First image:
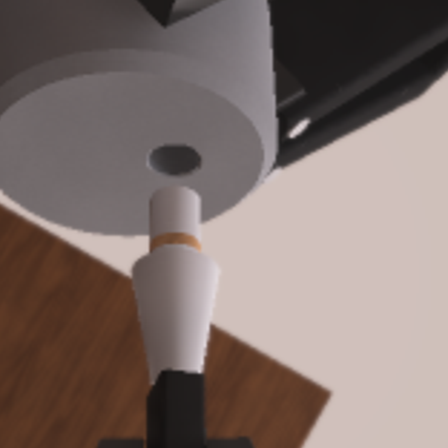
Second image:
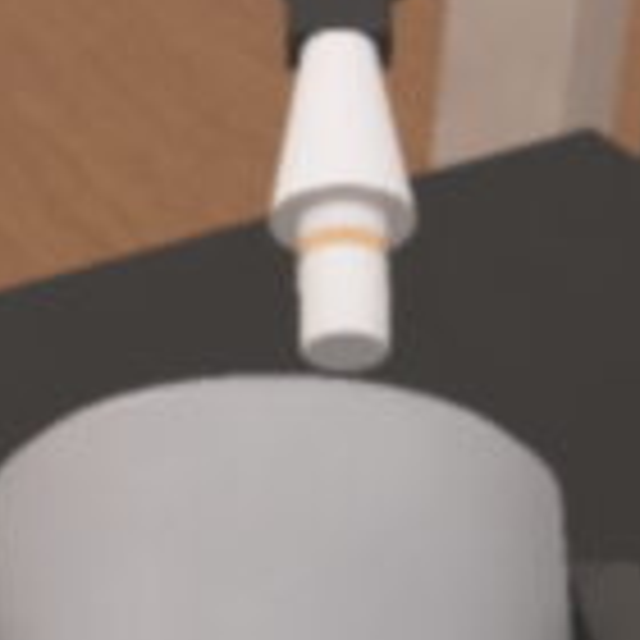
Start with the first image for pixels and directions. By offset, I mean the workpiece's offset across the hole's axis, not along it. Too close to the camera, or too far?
Too close.

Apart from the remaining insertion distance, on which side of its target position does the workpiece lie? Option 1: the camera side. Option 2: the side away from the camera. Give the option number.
1

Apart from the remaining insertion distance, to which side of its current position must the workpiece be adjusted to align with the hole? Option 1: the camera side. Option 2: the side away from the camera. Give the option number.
2
